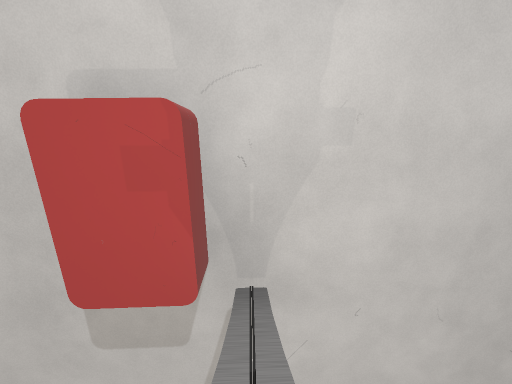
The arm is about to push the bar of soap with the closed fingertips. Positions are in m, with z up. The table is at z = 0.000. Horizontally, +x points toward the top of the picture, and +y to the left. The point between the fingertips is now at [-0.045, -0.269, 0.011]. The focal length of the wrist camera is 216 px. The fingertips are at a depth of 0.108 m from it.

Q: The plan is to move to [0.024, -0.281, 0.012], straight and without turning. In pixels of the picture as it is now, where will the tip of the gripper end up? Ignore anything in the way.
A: [281, 154]

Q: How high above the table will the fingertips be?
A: 0.012 m

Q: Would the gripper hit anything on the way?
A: No

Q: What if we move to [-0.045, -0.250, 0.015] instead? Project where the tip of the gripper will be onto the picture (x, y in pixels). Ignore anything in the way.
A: [212, 301]

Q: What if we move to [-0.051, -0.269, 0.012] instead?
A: [251, 306]
